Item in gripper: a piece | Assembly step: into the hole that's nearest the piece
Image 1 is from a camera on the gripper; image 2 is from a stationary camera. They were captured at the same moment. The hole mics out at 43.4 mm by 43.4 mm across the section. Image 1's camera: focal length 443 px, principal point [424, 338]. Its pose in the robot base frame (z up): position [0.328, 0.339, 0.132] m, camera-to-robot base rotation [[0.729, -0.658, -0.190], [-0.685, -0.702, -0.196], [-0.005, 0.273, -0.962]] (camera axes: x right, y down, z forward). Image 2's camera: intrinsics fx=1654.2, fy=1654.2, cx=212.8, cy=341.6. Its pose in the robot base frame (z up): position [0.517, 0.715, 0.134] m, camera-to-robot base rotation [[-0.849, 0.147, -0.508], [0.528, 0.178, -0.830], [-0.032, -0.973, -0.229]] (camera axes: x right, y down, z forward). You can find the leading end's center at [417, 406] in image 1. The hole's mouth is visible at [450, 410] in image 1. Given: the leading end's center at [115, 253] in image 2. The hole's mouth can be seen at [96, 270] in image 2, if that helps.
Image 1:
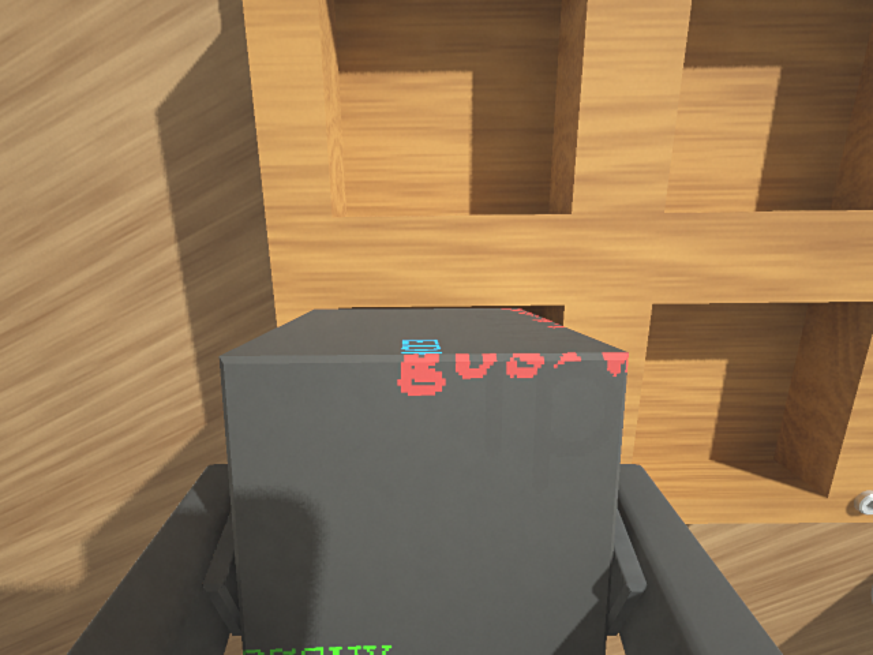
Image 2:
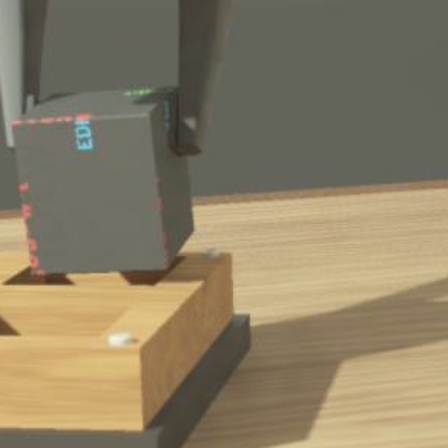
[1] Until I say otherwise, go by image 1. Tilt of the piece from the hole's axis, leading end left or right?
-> left
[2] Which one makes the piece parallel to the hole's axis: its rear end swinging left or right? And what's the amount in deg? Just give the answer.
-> left, 3 degrees
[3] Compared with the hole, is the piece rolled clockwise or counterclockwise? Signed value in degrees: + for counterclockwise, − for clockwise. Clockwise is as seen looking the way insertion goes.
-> -1
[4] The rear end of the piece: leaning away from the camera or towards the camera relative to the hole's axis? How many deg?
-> towards, 6 degrees
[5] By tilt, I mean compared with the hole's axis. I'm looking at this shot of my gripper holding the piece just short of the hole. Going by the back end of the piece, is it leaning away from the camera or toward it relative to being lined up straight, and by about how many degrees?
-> Toward the camera, 6°
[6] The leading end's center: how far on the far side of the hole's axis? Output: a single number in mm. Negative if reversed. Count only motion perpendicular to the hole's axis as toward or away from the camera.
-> -3.6
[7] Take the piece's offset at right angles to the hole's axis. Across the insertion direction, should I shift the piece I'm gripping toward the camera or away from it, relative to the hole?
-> I should shift it away from the camera.
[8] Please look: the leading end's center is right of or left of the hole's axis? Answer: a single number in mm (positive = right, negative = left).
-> -6.5
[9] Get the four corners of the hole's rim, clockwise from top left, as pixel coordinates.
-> [338, 307], [564, 304], [550, 500], [351, 502]
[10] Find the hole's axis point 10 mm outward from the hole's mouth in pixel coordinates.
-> [453, 433]
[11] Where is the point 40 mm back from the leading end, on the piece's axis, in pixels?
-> [426, 530]
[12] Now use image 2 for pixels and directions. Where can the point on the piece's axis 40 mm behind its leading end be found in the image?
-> [98, 111]
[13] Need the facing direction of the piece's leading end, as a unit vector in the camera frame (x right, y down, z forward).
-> [0.10, 0.94, 0.32]
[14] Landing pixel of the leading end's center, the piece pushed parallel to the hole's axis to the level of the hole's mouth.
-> [116, 272]
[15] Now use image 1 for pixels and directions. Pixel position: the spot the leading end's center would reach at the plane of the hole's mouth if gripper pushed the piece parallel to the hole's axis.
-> [418, 395]
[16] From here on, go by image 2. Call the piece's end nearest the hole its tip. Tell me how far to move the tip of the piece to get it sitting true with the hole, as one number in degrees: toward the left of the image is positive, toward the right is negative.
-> 4°
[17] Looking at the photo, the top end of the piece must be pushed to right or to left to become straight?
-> right
